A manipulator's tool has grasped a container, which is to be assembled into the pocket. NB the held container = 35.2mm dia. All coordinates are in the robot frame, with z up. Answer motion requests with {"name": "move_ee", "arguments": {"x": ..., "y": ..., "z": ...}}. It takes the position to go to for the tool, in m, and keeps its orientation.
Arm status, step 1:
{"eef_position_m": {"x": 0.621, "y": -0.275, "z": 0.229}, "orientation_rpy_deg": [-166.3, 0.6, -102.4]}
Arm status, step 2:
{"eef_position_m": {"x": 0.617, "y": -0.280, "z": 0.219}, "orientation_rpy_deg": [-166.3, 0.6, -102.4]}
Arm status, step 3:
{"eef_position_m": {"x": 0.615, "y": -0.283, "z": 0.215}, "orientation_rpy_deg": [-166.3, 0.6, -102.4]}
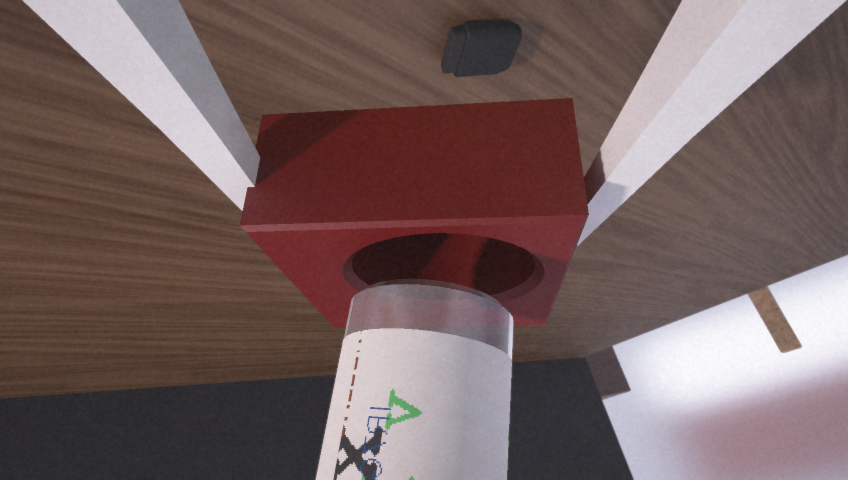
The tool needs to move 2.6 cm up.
{"name": "move_ee", "arguments": {"x": 0.615, "y": -0.283, "z": 0.241}}
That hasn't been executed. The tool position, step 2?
{"x": 0.617, "y": -0.280, "z": 0.219}
